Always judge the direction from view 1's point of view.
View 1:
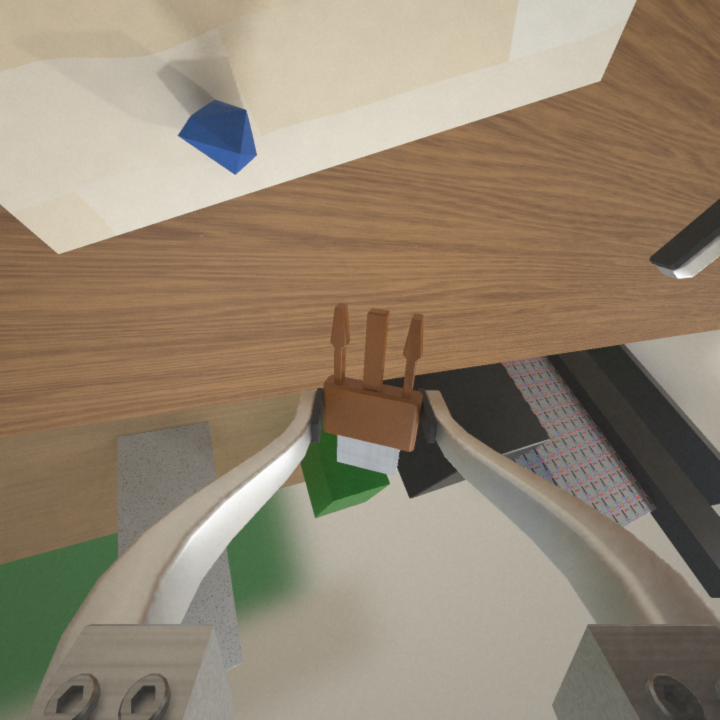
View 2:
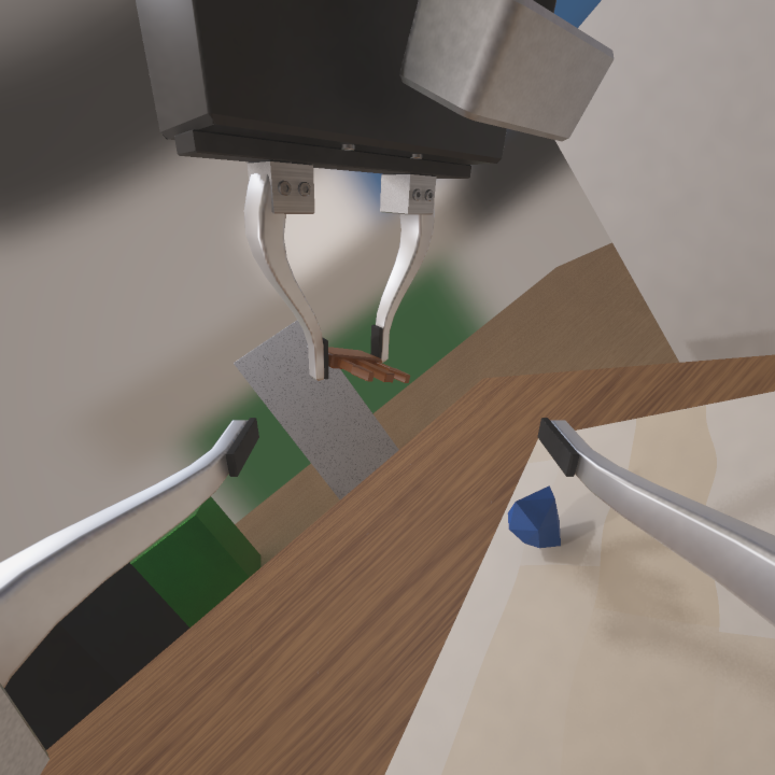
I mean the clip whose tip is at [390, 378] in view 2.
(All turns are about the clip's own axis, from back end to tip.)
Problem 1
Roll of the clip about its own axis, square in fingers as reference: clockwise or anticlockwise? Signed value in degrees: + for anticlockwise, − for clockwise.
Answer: -17

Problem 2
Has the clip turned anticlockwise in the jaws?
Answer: No
